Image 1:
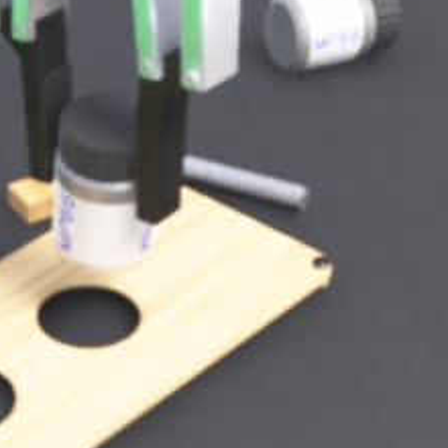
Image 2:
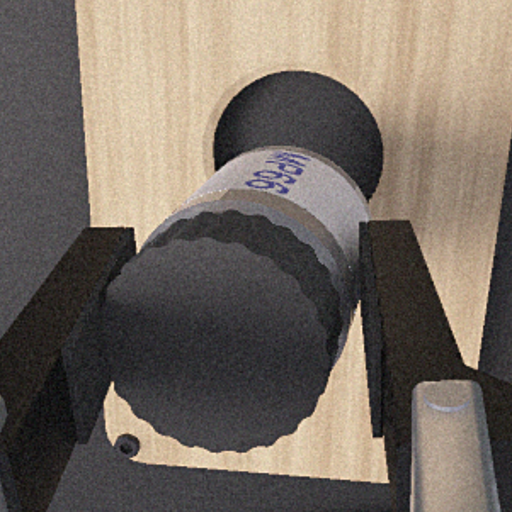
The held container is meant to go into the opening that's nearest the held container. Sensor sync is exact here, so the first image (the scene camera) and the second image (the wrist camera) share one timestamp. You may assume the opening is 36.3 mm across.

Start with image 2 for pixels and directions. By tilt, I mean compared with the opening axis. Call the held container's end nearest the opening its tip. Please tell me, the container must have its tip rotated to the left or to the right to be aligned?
To the left.
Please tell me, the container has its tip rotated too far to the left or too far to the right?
Too far to the right.
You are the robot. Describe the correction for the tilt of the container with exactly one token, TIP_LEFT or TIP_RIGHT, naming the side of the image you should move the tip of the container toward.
TIP_LEFT
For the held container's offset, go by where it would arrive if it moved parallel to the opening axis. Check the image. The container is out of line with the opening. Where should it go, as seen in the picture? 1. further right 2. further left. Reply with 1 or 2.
2
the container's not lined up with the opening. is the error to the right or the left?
to the right
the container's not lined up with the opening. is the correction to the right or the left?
to the left
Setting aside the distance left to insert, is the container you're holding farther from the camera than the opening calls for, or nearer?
Farther
